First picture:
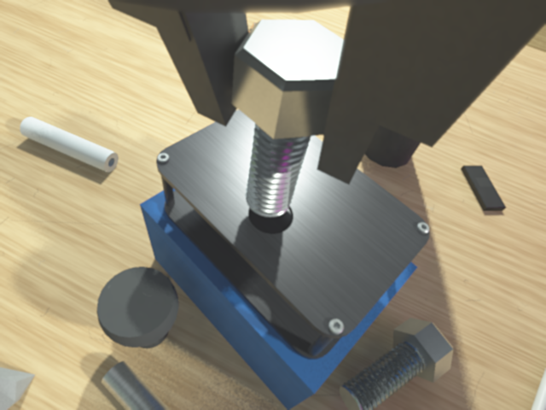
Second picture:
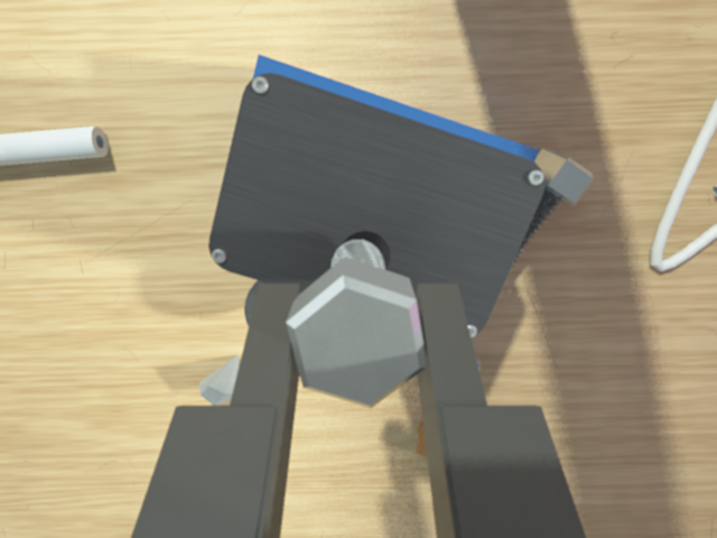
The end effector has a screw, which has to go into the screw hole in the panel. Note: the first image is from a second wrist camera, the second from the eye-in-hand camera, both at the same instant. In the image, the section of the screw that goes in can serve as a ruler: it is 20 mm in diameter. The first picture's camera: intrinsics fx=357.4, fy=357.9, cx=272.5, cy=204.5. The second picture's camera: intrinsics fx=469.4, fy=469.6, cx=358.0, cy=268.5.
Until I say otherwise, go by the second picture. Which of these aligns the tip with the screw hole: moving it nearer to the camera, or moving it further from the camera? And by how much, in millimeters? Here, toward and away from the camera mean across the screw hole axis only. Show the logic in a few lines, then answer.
The second picture: tip at [358, 264], screw hole at [364, 256]
The first picture: tip at [268, 198], screw hole at [270, 214]
Let g be the gap along the axis, d the offset away from the second picture's camera, and s the offset to the right in the second picture
s ≈ -2.7 mm
In the second picture it looks 3.0 mm out along the axis: 0.27 g + 0.96 d + 0.03 s = 3.0
In the first picture it looks 6.0 mm out along the axis: 0.57 g - 0.8 d - 0.21 s = 6.0
Solving: g = 10.1 mm, d = 0.4 mm
=> 0.4 mm nearer
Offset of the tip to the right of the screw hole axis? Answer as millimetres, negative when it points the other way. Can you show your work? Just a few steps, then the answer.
Tip at [358, 264], screw hole at [364, 256]
Gap along the axis ≈ 10.0 mm
Pushed straight in, it lands at [358, 257]
Its miss has a component of 6.8 px to the left
Scale that way ≈ 2.52 px/mm
Offset = 6.8 / 2.52 = 2.7 mm
=> -2.7
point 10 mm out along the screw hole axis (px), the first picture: [274, 201]
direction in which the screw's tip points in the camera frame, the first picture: [-0.14, 0.57, 0.81]
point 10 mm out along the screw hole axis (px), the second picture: [365, 263]
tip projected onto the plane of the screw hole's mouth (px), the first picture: [265, 211]
